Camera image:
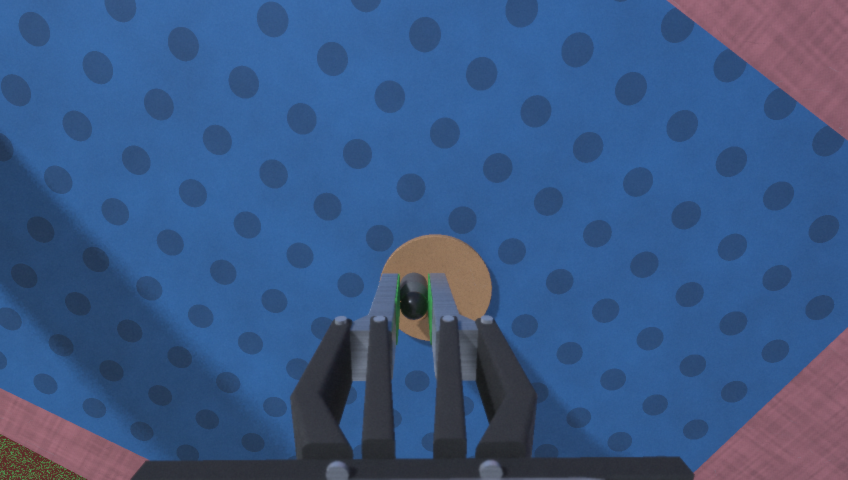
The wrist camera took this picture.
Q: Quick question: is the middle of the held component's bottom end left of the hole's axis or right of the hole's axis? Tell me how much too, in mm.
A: 2.5 mm left
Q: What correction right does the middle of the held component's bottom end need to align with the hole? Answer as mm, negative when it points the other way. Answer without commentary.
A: +2.5
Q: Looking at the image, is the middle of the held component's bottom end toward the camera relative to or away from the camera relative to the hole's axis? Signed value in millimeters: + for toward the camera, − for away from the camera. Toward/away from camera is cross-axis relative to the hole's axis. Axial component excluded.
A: +16.4
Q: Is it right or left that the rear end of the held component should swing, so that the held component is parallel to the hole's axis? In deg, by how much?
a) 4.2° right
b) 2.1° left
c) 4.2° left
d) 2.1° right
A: b
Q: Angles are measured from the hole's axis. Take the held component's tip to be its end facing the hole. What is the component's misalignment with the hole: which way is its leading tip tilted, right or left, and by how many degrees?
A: Left, 2.1 degrees
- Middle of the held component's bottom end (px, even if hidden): [413, 285]
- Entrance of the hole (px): [416, 308]
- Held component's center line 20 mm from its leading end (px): [413, 299]
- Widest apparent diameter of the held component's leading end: 26 px
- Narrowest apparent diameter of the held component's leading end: 24 px
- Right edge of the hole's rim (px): [429, 310]
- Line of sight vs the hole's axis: 25.2°
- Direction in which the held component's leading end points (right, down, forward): [-0.01, -0.27, 0.96]
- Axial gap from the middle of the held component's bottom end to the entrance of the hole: 3.2 mm
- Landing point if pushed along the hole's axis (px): [414, 283]
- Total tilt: 2.1°
